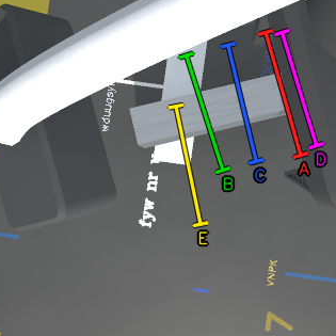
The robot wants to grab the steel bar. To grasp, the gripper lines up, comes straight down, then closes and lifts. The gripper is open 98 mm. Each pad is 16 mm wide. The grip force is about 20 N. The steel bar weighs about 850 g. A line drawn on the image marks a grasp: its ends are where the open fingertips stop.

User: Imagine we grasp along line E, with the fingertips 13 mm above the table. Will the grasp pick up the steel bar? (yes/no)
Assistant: no
